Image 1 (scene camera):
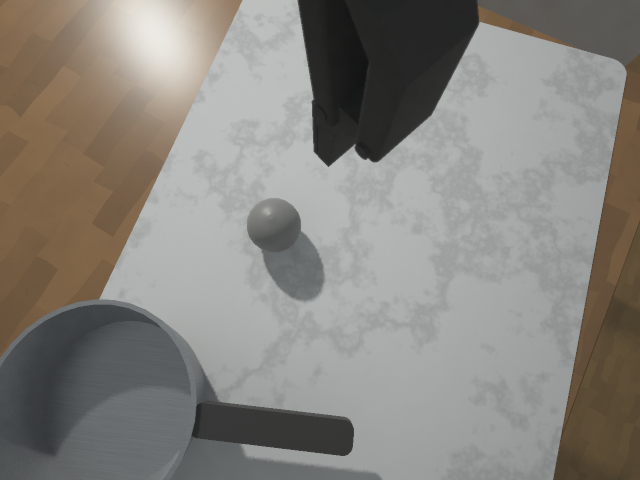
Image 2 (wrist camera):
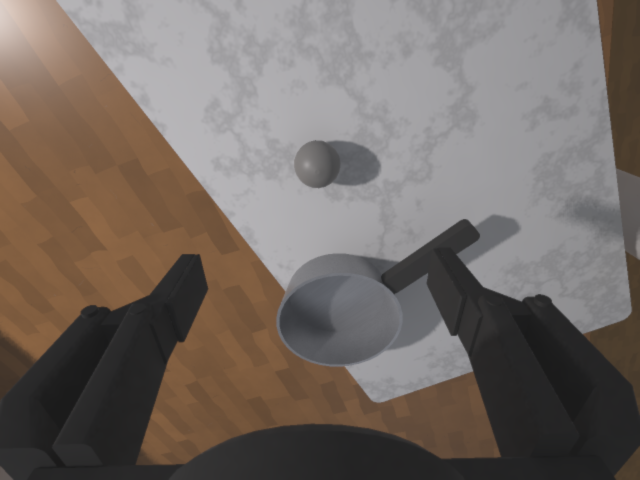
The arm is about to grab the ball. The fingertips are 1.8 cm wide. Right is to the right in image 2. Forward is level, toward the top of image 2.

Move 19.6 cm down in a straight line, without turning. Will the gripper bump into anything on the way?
No.
